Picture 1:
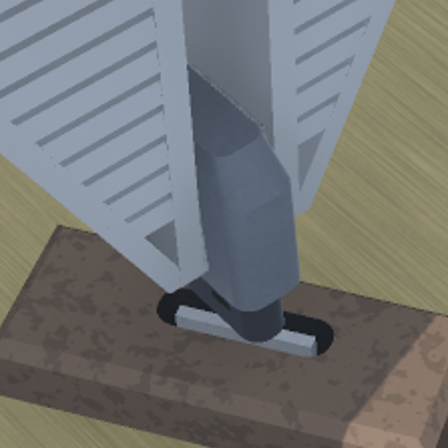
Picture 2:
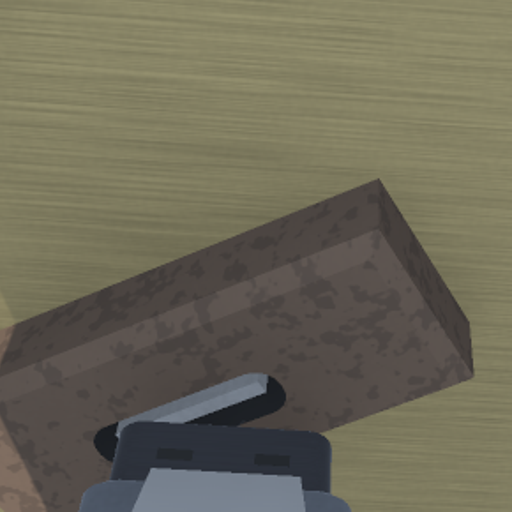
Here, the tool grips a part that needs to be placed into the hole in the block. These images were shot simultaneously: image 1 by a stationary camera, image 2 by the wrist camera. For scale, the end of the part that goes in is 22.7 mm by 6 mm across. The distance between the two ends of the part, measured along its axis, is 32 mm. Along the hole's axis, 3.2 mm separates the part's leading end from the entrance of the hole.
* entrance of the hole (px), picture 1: (245, 322)
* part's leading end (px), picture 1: (219, 287)
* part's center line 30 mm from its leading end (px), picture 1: (194, 116)
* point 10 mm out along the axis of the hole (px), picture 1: (241, 269)
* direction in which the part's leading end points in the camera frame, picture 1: [0.01, 0.65, 0.76]
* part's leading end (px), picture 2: (226, 444)
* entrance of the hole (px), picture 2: (188, 419)
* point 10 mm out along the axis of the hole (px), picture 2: (173, 503)
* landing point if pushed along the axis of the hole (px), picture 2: (229, 419)
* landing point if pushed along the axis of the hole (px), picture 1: (220, 303)
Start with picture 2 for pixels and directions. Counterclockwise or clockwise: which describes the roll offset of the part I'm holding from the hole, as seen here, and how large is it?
Clockwise, 33°.
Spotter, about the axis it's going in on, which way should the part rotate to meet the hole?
Counterclockwise
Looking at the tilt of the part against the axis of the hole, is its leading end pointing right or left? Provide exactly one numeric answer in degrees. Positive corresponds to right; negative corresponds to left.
-1
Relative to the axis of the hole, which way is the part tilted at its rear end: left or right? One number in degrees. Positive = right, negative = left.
1
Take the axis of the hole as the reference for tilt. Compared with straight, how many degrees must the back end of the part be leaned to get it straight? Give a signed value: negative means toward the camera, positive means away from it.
+2°
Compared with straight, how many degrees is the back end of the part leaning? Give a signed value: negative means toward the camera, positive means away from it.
-2°
